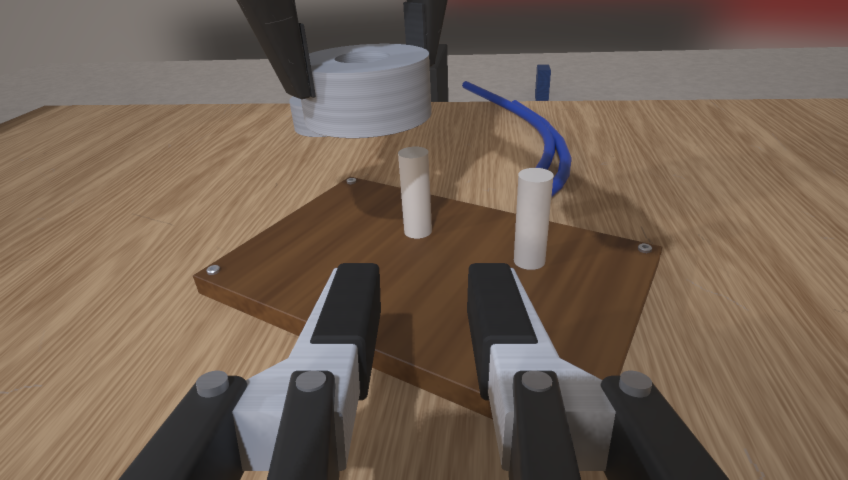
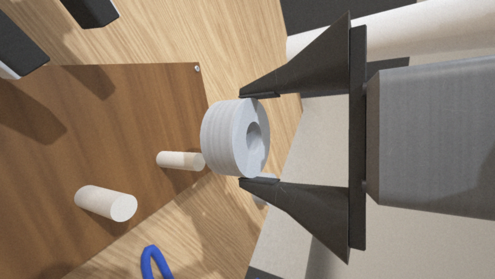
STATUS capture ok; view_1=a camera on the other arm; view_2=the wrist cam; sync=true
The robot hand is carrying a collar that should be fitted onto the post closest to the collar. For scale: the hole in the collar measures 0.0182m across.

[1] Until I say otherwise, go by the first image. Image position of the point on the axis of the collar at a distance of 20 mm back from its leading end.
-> [362, 57]
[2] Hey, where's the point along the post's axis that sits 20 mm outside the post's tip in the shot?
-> [409, 99]
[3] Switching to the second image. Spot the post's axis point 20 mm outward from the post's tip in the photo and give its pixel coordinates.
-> [225, 164]
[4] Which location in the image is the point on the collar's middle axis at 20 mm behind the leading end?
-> [254, 137]
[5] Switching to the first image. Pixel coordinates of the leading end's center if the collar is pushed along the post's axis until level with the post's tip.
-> [373, 160]
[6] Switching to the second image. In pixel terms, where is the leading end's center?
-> [225, 137]
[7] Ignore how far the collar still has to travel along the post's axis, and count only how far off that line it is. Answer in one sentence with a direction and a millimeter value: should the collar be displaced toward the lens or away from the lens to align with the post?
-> It should be displaced 3 mm toward the lens.
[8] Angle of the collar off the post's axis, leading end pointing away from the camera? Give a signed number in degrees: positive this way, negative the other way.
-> -1
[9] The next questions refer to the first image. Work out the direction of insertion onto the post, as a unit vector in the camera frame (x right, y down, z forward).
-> [0.05, 0.85, 0.53]
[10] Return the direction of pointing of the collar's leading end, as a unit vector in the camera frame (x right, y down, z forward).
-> [0.05, 0.85, 0.52]
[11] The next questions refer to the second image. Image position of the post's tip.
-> [199, 162]
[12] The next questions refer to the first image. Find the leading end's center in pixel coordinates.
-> [368, 116]
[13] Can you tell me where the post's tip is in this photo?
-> [413, 152]
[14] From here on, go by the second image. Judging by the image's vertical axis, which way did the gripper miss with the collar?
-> Up
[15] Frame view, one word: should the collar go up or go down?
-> down
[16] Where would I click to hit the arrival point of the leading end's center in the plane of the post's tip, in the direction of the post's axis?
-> [204, 137]
